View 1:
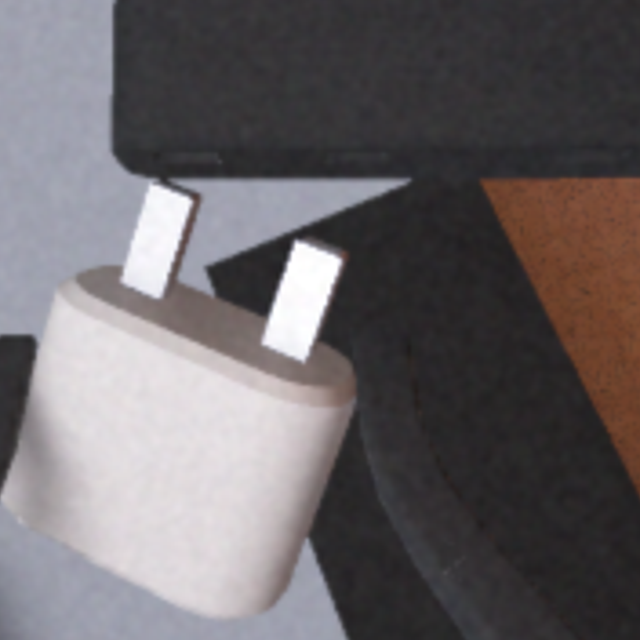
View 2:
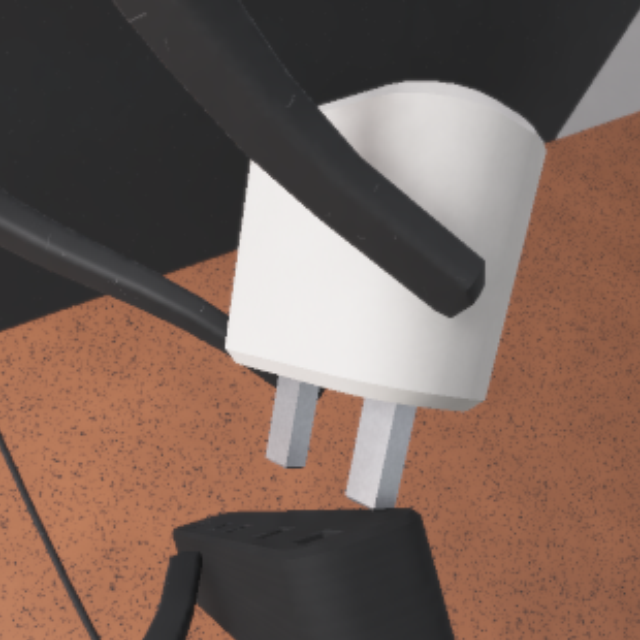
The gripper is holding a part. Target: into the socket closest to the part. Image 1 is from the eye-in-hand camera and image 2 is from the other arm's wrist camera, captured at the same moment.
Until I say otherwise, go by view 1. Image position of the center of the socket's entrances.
x=271, y=157
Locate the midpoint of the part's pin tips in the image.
x=249, y=215
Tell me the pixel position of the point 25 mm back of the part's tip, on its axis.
x=194, y=382
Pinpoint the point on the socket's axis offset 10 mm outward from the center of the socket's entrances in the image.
x=271, y=234
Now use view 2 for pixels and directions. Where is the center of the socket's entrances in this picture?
x=291, y=534
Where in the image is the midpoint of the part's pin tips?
x=323, y=483
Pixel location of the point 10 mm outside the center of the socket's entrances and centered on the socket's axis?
x=273, y=473
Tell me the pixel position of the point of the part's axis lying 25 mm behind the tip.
x=353, y=320
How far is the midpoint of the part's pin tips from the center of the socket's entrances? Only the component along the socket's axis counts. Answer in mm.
6.5 mm
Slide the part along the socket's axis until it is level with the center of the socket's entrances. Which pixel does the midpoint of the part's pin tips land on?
x=334, y=522
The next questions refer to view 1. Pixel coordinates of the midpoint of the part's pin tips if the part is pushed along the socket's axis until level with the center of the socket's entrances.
x=249, y=168
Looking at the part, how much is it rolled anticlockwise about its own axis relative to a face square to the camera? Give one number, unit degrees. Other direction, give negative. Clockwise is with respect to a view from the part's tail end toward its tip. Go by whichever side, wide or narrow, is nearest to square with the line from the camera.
17
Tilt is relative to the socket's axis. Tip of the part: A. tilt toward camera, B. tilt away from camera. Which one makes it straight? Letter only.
B
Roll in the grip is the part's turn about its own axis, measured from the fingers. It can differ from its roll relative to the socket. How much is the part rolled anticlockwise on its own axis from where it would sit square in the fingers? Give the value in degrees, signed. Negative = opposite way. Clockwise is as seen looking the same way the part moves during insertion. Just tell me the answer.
20
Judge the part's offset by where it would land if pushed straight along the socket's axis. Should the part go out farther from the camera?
No
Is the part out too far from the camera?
Yes
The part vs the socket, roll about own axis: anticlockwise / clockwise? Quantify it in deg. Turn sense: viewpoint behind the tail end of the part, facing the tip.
16° anticlockwise
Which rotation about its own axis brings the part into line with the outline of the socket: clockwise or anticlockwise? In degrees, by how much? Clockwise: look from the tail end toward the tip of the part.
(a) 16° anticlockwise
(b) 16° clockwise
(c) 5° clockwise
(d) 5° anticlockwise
b
